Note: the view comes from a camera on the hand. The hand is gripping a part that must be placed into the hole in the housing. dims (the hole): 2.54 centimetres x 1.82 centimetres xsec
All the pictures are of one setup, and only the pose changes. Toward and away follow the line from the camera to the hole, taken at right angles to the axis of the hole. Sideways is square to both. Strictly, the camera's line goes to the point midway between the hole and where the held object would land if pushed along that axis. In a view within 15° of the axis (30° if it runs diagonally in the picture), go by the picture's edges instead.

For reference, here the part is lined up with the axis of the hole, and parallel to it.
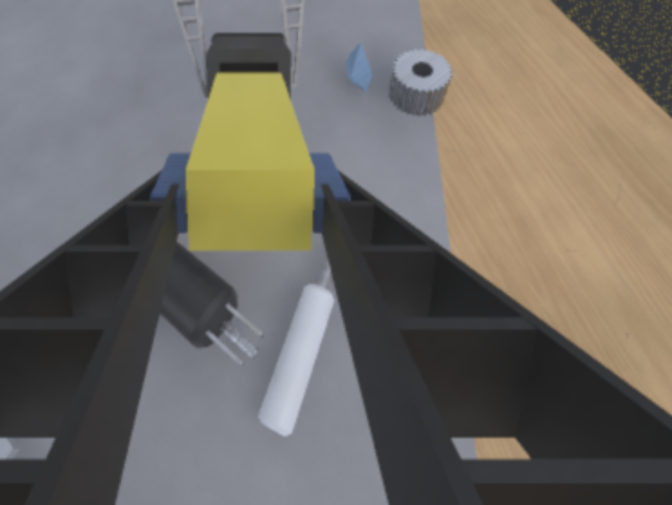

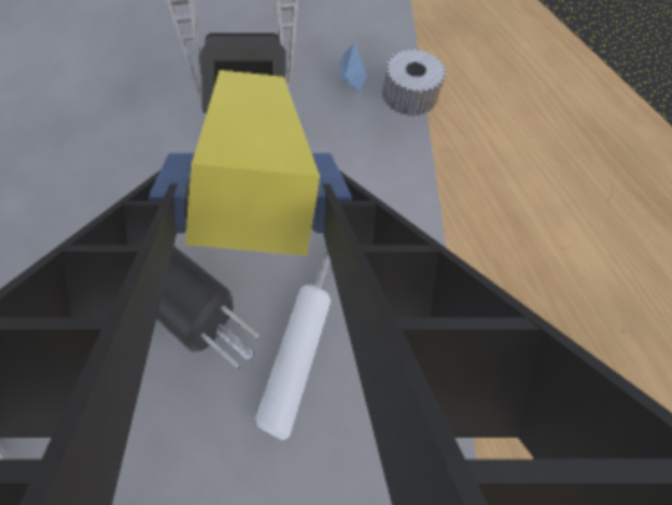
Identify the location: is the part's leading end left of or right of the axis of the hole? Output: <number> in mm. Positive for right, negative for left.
2.1

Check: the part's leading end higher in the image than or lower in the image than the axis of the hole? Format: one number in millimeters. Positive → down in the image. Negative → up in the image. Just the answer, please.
1.1

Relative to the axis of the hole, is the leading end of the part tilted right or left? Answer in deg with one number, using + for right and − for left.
1.1

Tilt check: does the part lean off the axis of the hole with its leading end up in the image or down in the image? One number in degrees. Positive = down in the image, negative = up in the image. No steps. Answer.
-0.9

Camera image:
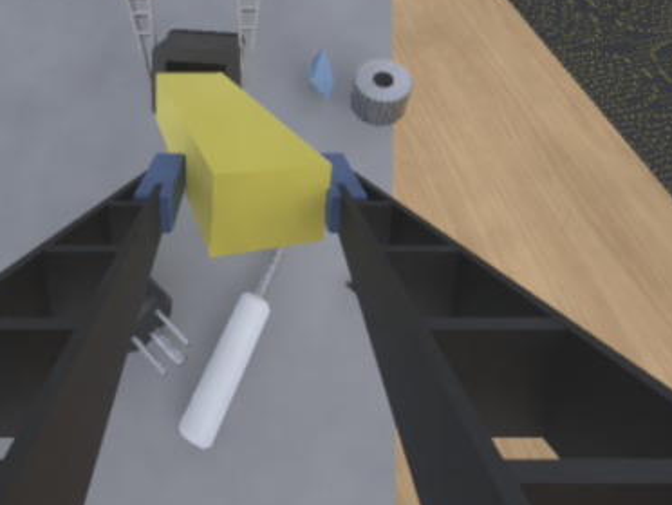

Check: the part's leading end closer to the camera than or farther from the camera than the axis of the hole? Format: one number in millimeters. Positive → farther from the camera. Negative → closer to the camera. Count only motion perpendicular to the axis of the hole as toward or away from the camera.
0.0

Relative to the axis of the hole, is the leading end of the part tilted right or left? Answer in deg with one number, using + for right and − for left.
-16.2

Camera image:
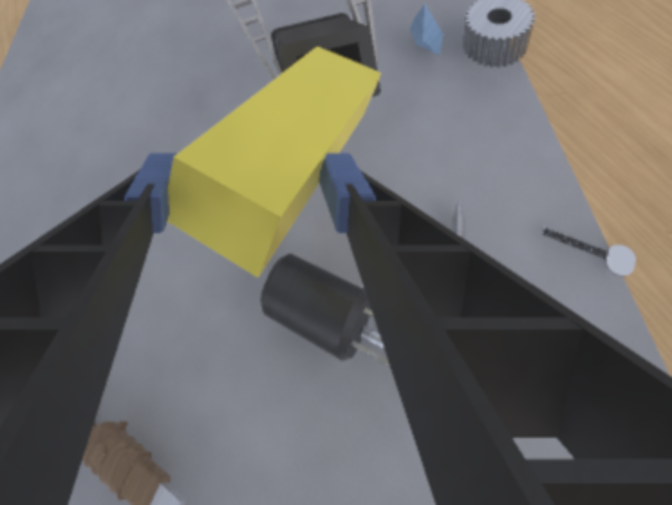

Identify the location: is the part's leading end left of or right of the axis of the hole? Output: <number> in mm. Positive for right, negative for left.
0.1

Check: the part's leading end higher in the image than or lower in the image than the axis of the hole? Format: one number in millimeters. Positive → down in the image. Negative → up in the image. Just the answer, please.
0.0

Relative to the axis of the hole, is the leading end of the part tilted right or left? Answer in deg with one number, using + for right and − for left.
27.4

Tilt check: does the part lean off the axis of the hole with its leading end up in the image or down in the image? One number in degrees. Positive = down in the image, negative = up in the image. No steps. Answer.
-7.1

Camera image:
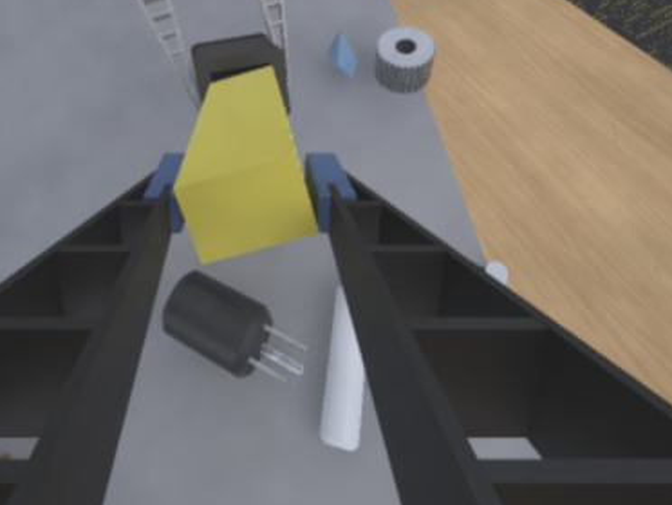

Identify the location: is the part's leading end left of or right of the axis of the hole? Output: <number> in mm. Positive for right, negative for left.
0.0

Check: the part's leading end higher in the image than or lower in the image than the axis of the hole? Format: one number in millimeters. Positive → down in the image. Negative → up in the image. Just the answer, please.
0.1

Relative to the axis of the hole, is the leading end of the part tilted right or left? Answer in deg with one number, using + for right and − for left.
7.1

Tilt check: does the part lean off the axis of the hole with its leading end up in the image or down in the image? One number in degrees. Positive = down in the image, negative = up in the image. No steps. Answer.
-1.5

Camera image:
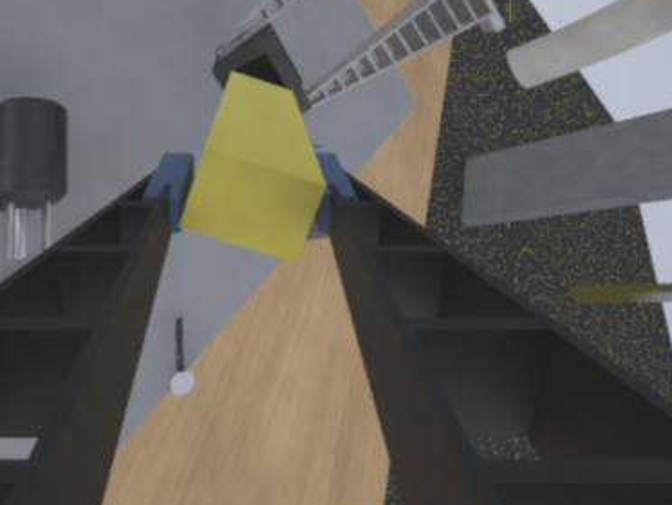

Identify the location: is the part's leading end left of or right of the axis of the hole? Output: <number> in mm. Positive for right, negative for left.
-3.3

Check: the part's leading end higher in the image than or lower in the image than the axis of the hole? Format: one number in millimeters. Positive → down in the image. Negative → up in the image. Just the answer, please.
1.5

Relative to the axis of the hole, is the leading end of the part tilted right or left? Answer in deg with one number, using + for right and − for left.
1.3

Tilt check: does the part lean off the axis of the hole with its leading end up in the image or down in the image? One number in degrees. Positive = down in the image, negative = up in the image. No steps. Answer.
2.2

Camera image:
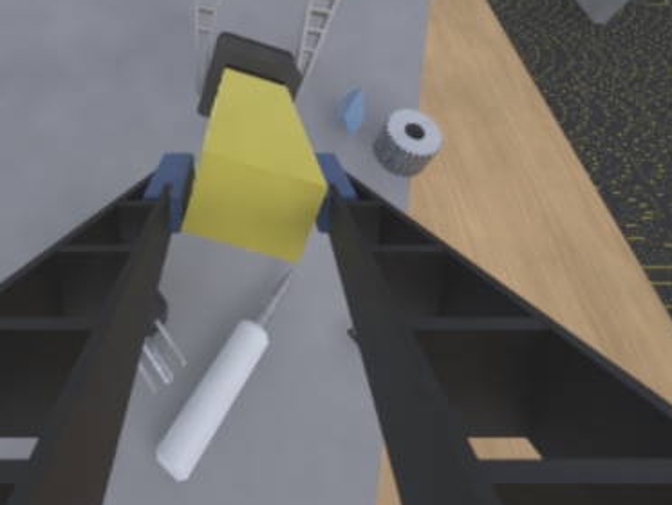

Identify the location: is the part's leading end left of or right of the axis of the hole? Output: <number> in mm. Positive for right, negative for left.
-0.1

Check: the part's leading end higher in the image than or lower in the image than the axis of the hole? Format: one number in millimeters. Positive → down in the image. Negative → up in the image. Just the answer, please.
0.1

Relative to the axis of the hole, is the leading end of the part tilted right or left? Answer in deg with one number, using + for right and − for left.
-0.1

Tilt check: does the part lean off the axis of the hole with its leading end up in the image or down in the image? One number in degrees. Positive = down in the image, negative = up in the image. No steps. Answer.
0.0

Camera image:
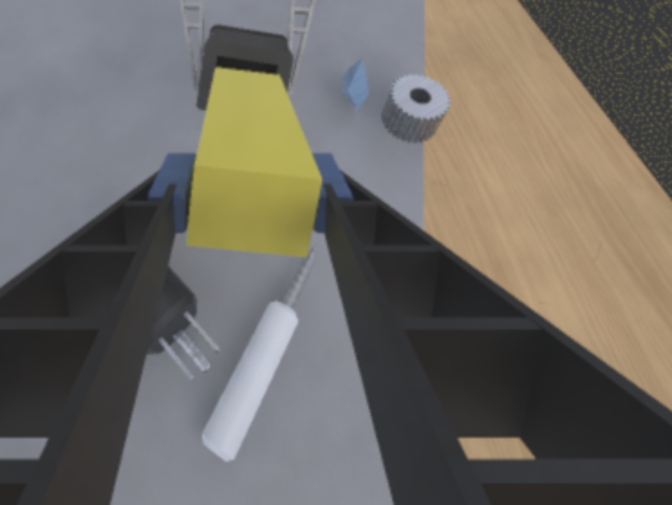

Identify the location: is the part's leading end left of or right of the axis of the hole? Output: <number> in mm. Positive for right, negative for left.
0.2

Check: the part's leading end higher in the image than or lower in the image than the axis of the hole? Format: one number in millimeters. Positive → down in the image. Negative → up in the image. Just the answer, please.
2.0

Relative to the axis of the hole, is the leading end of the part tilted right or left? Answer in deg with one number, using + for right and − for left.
-1.4

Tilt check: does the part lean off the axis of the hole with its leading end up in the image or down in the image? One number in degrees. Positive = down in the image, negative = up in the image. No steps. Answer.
-0.9
